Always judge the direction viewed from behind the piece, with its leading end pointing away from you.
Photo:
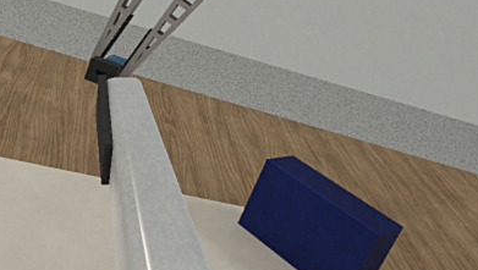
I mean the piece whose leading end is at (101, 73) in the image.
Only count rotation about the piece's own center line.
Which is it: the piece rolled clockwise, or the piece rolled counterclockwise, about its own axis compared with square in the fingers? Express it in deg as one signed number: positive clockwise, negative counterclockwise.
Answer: 16
